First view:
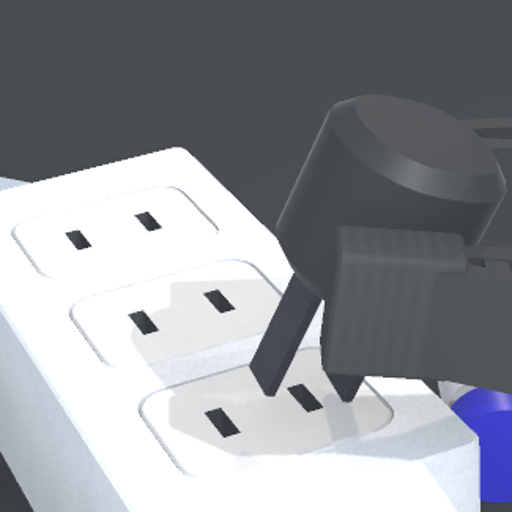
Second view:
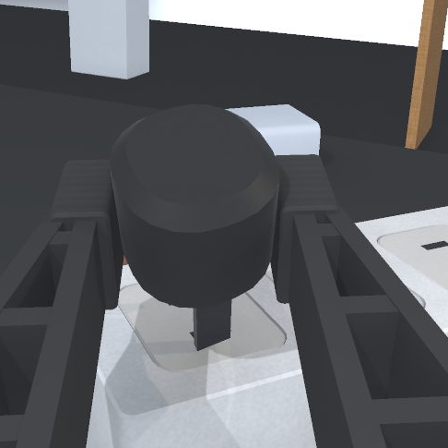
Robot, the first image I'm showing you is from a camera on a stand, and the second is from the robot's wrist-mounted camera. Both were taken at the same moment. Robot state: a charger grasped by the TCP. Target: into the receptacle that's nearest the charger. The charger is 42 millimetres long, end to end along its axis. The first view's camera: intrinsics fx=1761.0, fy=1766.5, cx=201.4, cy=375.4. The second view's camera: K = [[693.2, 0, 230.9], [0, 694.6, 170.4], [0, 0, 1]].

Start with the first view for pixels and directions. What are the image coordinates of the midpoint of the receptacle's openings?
x=263, y=410
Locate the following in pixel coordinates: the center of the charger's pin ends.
x=299, y=386
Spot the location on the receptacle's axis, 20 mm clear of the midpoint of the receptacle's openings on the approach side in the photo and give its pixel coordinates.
x=252, y=285
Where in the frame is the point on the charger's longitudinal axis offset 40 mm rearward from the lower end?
x=420, y=145
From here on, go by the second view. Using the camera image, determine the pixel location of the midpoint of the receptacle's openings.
x=196, y=314
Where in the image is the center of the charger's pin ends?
x=198, y=313
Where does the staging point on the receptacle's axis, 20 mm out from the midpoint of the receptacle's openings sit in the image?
x=199, y=218
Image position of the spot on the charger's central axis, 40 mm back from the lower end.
x=194, y=159
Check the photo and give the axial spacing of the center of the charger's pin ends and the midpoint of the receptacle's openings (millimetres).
3.4 mm
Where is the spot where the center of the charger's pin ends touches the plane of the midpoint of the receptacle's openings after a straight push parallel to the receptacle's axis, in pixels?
x=197, y=329
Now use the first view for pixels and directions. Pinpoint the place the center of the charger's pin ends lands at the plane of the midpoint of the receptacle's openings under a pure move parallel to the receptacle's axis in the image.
x=301, y=407
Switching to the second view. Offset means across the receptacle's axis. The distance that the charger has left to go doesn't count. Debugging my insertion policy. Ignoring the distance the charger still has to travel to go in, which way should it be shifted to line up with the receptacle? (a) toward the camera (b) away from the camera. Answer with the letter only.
b
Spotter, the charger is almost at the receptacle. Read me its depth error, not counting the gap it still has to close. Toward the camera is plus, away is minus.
+5.2 mm
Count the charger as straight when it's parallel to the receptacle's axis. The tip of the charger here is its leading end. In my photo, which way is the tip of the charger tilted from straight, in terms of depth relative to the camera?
Away from the camera
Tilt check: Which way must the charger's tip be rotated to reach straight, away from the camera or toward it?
The tip must be rotated 26.5° toward the camera.
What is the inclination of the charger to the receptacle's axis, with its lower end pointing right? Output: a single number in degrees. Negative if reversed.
+1.5
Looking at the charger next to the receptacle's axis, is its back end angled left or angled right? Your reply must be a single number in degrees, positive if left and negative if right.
+1.5
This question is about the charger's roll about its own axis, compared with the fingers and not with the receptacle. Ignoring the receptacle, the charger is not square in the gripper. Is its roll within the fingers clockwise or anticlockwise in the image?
Anticlockwise
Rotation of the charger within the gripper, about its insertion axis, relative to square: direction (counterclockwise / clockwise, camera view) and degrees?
counterclockwise, 22.0°
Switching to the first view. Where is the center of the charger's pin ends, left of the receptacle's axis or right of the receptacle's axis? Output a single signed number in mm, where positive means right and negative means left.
+5.2
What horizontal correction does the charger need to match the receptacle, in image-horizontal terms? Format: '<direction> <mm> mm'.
left 5.2 mm
